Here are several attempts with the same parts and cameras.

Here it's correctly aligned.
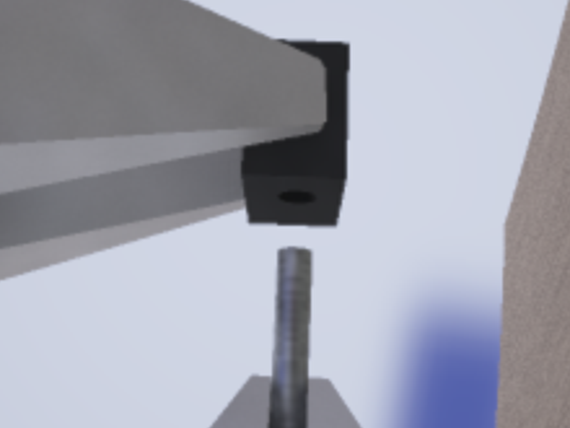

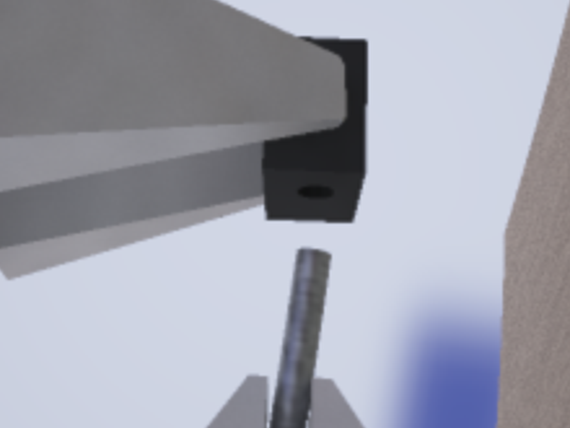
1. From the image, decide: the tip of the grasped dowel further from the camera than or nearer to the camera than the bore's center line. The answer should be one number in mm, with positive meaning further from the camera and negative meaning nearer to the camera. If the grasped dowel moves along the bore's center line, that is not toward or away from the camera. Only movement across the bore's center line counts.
-1.3
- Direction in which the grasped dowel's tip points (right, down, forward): [0.14, -0.93, 0.35]

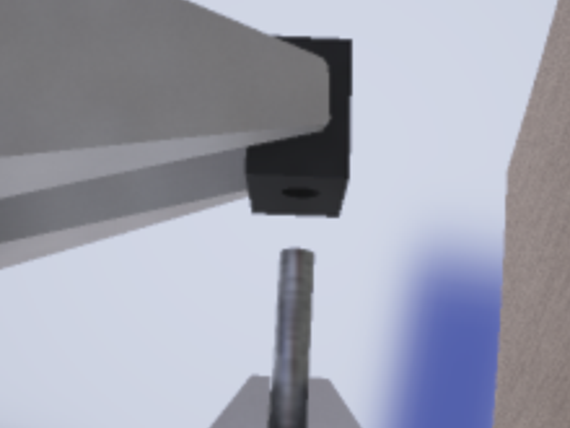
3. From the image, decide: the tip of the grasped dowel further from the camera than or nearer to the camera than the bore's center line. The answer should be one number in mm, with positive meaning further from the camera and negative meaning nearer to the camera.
-0.2
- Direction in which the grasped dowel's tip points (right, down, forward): [0.04, -0.91, 0.41]

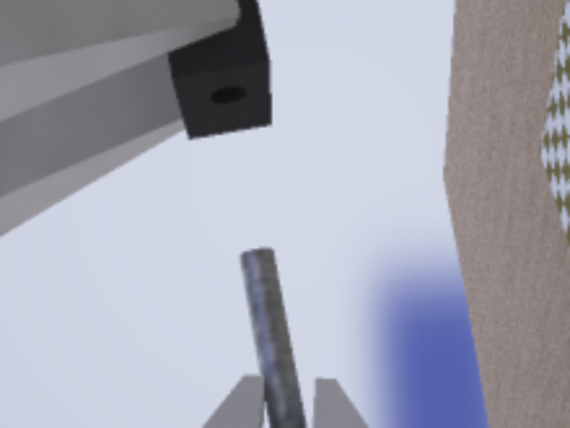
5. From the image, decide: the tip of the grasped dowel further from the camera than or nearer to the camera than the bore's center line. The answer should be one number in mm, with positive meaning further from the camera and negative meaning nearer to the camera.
-0.2
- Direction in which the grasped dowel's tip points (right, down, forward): [-0.19, -0.92, 0.33]
